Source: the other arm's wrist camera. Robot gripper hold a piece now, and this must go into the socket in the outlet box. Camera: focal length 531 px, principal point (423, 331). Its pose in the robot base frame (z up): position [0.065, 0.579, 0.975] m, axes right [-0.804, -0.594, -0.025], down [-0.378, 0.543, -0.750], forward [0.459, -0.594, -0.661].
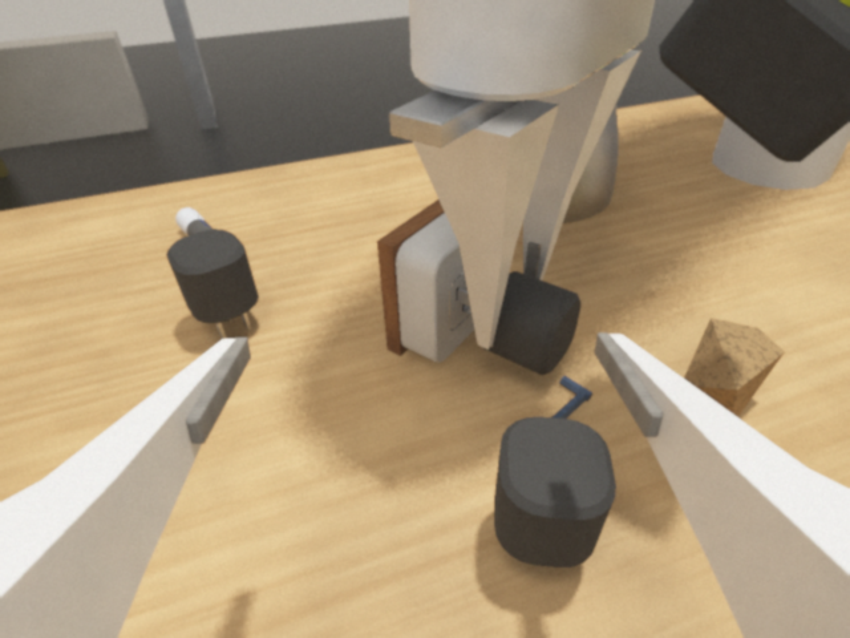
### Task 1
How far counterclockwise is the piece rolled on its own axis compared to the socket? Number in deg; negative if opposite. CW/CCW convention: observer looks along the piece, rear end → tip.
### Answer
0

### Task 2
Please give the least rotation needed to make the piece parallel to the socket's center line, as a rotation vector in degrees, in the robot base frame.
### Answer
[0, 0, 0]

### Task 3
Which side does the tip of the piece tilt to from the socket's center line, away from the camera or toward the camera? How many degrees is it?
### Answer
0 degrees

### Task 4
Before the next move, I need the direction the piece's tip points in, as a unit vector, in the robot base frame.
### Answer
[1.00, 0.00, 0.00]

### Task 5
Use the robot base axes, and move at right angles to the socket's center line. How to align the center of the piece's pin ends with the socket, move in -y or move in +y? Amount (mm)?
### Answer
0 mm

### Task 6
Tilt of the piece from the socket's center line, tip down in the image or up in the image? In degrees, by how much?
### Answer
0 degrees

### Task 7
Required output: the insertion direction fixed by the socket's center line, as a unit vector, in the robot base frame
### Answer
[1.00, 0.00, 0.00]

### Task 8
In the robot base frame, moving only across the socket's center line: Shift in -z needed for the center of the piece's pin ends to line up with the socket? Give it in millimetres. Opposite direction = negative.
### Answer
0

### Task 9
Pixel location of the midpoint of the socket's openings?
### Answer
(465, 295)

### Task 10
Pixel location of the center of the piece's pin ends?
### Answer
(465, 296)

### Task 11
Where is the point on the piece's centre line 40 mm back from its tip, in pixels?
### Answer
(548, 330)

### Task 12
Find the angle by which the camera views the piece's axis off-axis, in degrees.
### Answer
65 degrees

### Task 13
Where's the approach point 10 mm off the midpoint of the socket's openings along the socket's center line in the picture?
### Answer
(484, 303)

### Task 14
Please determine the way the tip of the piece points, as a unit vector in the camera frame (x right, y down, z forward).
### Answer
[-0.80, -0.38, 0.46]

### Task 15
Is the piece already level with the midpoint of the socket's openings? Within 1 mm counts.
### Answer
Yes

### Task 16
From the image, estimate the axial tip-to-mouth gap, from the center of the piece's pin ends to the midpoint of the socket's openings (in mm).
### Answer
0 mm

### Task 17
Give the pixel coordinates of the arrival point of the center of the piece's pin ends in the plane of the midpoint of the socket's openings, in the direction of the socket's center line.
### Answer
(465, 296)
